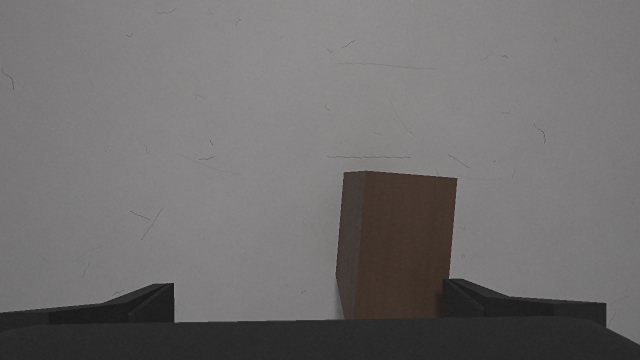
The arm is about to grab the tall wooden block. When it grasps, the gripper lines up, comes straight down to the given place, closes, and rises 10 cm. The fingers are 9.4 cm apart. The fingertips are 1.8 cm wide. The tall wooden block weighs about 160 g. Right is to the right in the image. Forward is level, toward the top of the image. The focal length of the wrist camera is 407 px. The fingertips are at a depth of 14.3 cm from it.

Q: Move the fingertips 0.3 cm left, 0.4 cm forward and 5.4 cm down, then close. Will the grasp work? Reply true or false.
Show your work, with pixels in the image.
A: Open fingertips: [208, 263] and [402, 260]
Their height above the table: 7.1 cm
Way in: a finger hits the tall wooden block at [431, 262].
Answer: false
